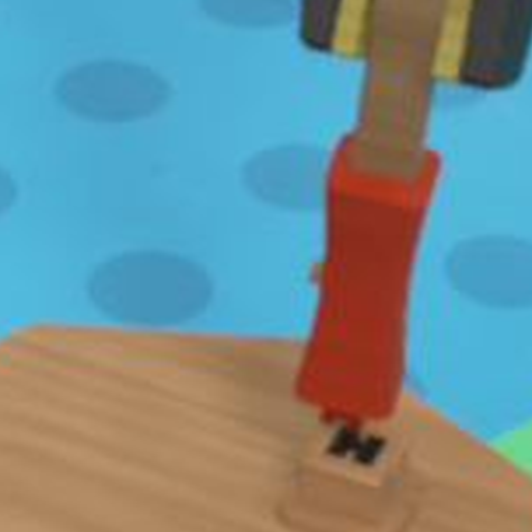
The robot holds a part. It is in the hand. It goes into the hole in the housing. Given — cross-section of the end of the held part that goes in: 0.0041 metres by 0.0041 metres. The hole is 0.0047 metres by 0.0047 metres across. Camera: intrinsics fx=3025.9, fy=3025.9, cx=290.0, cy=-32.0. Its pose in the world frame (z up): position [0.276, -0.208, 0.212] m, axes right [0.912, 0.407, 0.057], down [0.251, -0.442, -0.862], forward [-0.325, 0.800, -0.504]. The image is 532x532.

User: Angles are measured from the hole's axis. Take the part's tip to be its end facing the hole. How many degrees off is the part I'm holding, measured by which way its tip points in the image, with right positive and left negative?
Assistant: -3°
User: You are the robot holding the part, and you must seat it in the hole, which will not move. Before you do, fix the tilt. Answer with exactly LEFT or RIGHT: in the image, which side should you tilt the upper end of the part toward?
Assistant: LEFT
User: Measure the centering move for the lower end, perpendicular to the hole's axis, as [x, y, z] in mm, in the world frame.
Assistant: [2.2, -1.9, 0.0]
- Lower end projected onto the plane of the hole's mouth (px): [343, 428]
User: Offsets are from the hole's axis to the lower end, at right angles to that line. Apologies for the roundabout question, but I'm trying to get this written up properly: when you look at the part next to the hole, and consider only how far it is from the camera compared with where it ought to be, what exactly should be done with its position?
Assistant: Move it closer to the camera
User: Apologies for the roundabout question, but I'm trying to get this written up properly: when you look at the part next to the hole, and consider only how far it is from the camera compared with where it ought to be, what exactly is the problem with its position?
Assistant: It's too far from the camera
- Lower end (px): [344, 414]
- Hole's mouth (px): [356, 446]
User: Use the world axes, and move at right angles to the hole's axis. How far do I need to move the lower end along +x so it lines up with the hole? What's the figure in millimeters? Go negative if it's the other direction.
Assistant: +2
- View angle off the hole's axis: 51 degrees
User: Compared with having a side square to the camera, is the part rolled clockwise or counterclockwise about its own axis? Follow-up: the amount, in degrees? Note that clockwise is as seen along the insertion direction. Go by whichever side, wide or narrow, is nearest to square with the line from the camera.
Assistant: Can't tell exactly from this view: somewhere between 18 degrees clockwise and 13 degrees counterclockwise. I'd look again from closer, or from another side.
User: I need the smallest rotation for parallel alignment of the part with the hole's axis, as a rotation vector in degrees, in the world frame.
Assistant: [-4, -5, 0]
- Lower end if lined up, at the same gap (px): [357, 432]
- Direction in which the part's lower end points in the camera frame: [-0.11, 0.80, 0.59]
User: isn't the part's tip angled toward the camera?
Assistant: no
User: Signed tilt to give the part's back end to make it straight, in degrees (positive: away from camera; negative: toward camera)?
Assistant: +6°
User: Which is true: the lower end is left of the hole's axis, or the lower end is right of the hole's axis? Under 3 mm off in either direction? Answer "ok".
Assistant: ok
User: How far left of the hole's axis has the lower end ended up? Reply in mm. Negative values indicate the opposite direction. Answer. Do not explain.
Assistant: +1
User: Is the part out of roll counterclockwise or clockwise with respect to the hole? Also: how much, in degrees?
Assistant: Unclear from this view: probably between 11 degrees clockwise and 20 degrees counterclockwise. A closer look or another angle would help.
